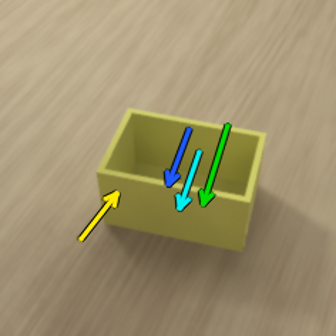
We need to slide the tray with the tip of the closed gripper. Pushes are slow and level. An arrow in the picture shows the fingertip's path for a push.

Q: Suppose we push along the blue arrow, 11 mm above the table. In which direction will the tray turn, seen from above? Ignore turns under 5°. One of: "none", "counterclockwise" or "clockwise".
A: counterclockwise
